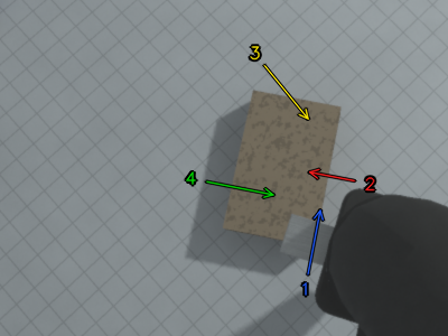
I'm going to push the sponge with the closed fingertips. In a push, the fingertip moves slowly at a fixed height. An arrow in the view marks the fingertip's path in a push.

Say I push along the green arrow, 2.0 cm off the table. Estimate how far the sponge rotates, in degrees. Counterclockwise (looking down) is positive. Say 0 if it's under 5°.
27
